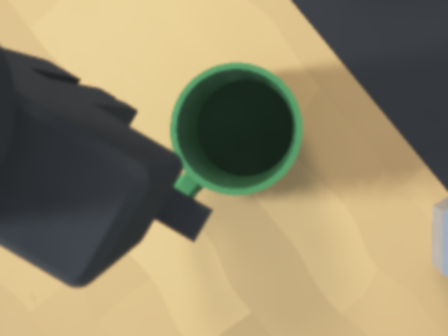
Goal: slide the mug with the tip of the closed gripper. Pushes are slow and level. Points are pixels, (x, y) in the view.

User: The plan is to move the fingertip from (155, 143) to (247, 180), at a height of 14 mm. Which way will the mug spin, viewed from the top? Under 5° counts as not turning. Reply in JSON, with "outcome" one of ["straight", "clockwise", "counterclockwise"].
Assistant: {"outcome": "counterclockwise"}

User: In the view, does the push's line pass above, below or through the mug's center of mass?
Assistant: Below it

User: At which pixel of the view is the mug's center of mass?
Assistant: (235, 135)
